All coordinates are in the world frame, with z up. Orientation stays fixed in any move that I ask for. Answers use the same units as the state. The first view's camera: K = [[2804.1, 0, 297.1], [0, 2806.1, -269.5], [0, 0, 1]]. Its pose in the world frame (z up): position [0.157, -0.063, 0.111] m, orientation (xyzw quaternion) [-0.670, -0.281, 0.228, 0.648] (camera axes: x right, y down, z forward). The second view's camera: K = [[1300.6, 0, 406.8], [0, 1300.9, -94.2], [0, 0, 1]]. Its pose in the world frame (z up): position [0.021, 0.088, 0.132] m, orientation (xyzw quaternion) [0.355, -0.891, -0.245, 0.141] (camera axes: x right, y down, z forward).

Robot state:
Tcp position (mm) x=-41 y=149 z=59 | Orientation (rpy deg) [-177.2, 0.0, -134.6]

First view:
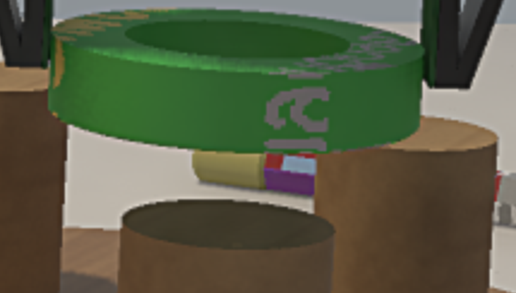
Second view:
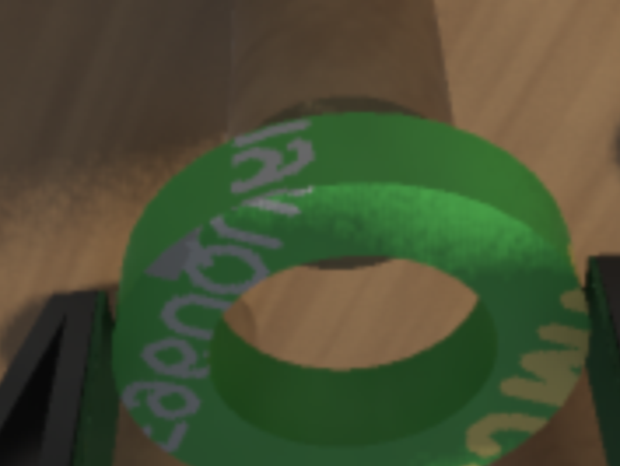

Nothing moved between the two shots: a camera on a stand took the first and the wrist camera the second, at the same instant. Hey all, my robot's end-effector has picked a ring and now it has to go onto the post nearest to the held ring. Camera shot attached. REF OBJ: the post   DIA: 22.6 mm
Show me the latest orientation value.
[-177.2, 0.0, -134.6]

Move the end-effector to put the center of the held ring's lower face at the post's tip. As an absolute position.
x=-41 y=149 z=47

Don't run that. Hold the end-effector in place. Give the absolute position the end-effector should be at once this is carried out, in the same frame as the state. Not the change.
x=-41 y=149 z=59
